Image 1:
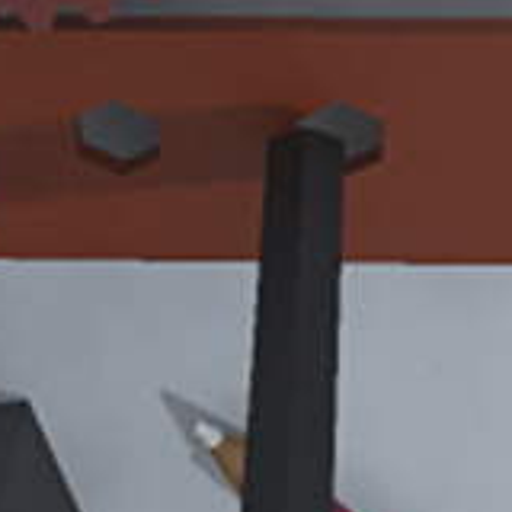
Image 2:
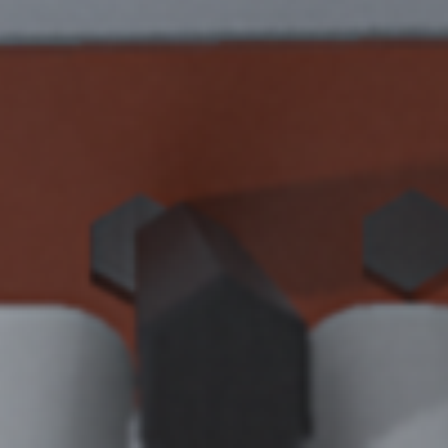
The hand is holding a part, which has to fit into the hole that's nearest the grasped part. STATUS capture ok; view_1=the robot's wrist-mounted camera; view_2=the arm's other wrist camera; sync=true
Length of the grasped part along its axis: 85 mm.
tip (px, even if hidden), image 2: [181, 258]
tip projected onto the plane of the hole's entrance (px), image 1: [307, 140]
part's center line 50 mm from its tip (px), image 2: [200, 313]
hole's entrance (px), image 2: [140, 252]
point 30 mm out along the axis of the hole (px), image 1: [342, 333]

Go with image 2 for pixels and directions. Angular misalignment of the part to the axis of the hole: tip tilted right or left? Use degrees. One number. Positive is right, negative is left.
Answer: -1
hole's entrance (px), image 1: [340, 141]
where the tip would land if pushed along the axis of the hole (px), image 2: [181, 251]
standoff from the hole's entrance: 1.5 mm
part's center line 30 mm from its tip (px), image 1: [293, 406]

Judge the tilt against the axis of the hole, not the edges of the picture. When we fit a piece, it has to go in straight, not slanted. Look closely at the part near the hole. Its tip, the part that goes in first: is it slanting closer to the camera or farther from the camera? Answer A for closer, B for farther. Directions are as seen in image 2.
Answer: B

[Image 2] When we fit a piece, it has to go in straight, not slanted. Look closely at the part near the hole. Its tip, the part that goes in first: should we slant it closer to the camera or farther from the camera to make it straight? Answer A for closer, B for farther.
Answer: A
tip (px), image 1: [306, 148]
